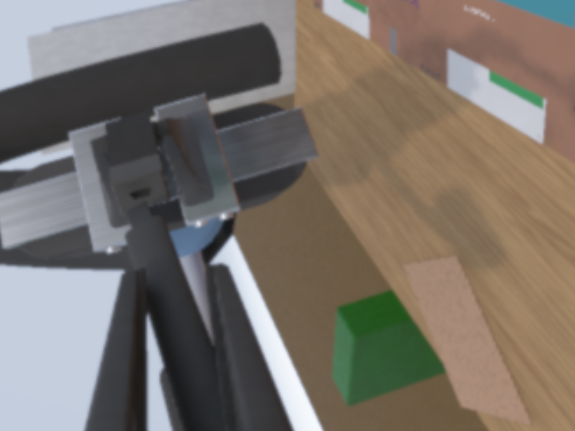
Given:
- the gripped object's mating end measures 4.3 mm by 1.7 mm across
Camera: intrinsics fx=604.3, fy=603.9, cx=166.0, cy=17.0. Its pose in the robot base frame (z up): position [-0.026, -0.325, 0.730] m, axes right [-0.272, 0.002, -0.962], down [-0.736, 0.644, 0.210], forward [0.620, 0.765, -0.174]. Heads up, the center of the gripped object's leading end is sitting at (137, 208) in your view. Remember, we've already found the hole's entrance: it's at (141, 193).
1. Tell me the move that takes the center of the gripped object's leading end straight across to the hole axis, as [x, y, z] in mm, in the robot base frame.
[0.2, -0.6, -1.2]
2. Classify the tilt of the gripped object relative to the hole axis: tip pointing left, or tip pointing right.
left
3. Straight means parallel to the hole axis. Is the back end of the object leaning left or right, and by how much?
Right, 7°
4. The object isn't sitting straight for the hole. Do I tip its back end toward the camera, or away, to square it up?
Toward
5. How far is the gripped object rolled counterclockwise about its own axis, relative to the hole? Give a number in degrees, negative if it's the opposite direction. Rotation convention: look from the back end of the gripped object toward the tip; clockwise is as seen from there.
10
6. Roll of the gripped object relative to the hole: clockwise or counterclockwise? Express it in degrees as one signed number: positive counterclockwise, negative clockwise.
10
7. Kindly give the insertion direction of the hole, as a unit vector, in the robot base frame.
[0.87, 0.47, -0.10]
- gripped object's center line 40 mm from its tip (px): (207, 410)
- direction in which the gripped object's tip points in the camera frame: [-0.28, -0.41, 0.87]
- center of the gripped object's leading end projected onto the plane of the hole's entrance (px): (136, 197)
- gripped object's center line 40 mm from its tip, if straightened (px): (167, 406)
